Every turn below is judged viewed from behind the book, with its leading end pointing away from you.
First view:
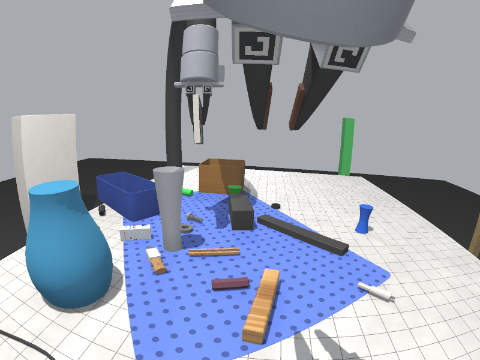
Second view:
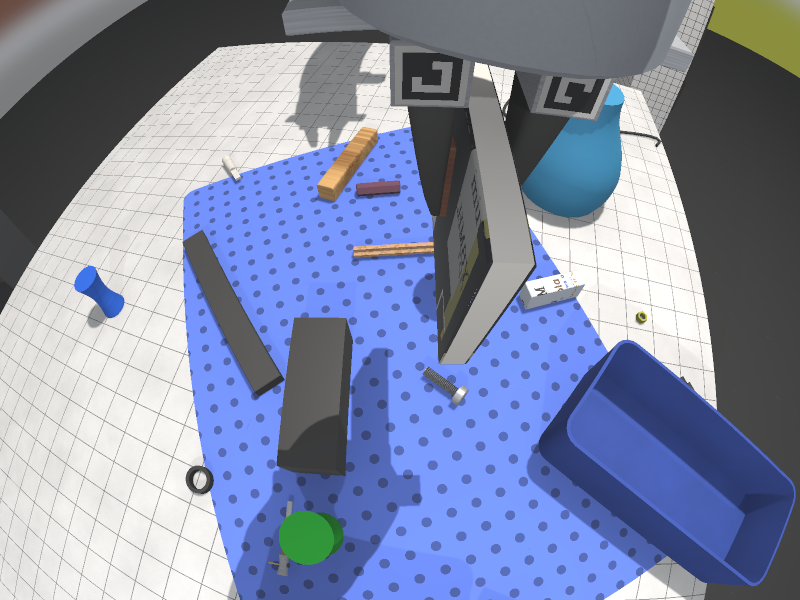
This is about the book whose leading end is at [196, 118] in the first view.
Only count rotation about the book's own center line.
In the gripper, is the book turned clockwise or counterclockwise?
Clockwise
